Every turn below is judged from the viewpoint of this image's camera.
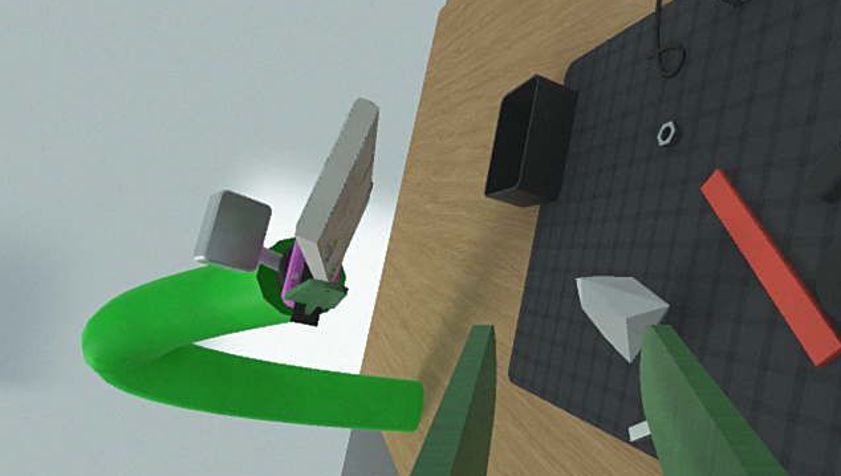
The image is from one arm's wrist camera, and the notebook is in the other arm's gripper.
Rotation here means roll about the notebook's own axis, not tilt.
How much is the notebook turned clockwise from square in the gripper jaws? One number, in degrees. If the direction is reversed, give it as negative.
10
